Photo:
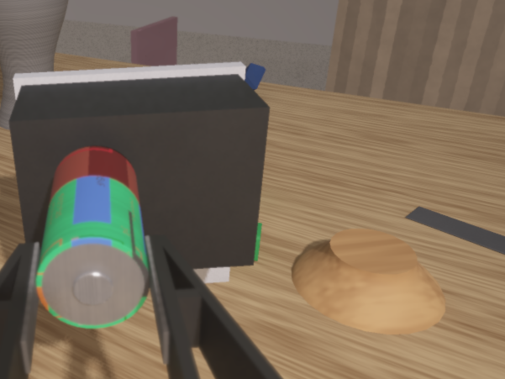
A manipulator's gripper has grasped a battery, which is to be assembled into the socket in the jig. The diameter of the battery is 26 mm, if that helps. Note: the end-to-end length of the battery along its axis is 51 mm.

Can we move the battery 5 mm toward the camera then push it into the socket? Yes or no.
No. That move goes the wrong way. Shift the battery 5 mm away from the camera. Then slide it straight in.

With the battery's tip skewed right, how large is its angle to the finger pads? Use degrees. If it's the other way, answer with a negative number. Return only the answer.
2
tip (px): (95, 183)
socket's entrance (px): (95, 182)
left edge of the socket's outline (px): (55, 184)
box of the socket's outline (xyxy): [54, 145, 135, 217]
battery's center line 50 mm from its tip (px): (93, 286)
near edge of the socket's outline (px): (93, 145)
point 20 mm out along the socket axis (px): (97, 213)

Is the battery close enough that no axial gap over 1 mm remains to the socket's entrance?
no
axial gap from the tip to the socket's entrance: 10 mm
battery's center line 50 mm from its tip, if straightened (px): (100, 285)
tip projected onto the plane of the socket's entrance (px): (94, 169)
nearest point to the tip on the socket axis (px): (96, 197)
